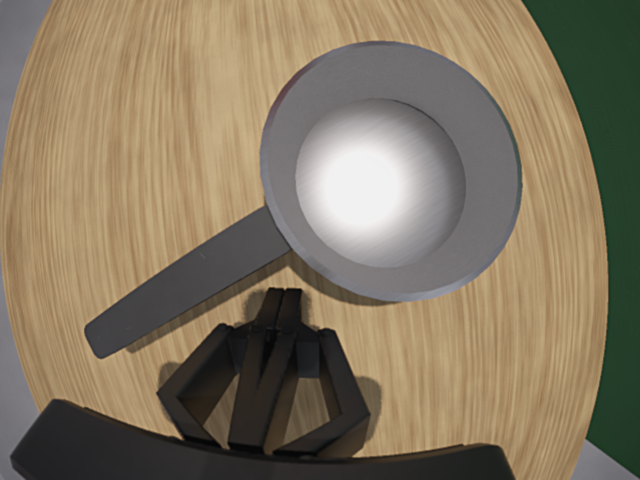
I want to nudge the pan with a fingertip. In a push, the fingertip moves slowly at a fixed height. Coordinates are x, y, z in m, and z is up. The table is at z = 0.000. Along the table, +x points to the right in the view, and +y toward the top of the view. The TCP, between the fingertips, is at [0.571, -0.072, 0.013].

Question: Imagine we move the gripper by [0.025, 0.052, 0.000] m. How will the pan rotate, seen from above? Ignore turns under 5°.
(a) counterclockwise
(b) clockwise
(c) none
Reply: b
